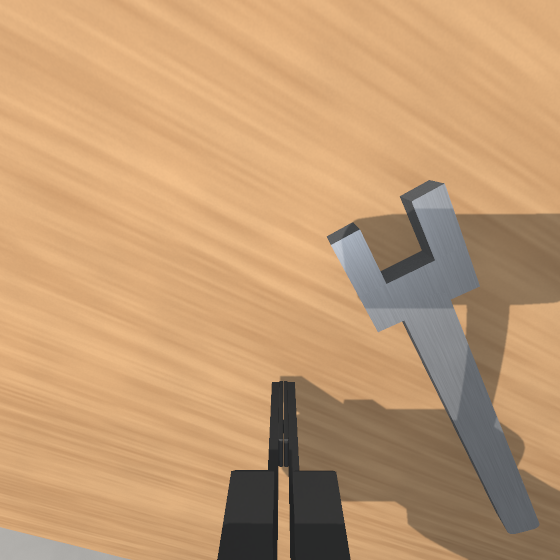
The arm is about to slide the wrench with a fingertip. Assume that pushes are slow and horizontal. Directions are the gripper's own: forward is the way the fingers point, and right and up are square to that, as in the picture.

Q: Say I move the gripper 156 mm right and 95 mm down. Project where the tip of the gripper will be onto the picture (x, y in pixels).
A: (548, 513)

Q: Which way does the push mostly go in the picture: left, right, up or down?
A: right

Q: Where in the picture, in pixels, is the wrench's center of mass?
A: (462, 395)

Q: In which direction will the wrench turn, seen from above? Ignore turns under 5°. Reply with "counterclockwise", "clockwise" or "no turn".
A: counterclockwise
